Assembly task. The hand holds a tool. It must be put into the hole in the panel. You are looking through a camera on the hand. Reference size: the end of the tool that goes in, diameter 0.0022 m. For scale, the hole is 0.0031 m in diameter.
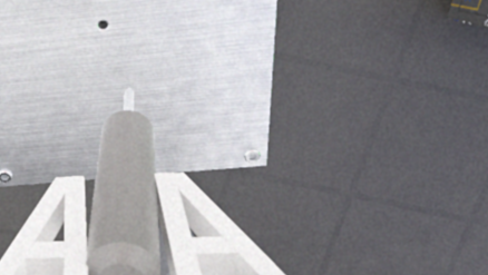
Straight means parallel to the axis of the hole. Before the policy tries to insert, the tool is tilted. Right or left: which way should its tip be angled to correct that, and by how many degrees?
Left, 5 degrees
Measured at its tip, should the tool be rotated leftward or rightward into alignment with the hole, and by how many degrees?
Leftward, 5°
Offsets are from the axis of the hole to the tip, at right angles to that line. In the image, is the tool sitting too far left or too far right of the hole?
Right
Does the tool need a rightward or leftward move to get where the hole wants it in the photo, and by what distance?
Leftward, 4.4 mm
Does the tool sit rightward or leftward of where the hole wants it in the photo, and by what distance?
Rightward, 4.4 mm
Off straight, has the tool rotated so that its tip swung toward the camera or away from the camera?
Away from the camera
